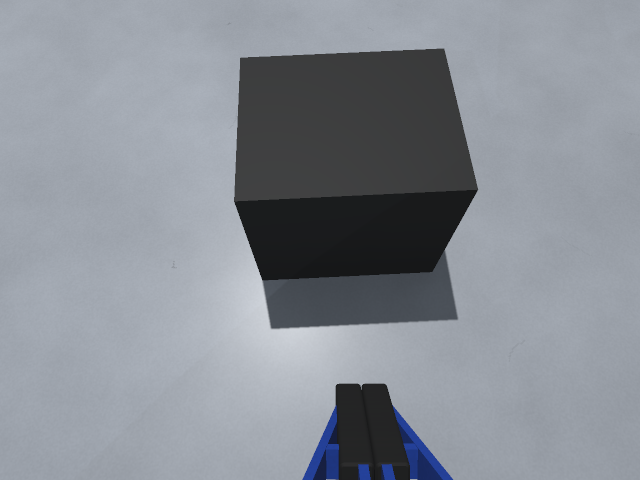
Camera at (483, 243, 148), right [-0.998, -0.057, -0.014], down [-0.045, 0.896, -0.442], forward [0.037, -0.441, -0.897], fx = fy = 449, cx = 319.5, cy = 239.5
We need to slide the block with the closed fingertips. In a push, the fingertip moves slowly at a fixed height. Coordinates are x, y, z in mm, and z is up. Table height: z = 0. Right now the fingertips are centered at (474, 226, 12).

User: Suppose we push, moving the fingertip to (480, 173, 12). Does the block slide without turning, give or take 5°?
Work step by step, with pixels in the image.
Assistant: The push goes from (361, 396) to (347, 231).
In the image, it goes mostly up.
The center of mass is at (345, 174). Projected to the push's height, it's at (343, 198).
The push's line passes through the center of mass.
Pushing up, through the center of mass, slides it with almost no turn.
Answer: Yes.

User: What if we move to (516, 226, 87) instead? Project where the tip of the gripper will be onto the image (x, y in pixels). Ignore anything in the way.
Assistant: (103, 312)
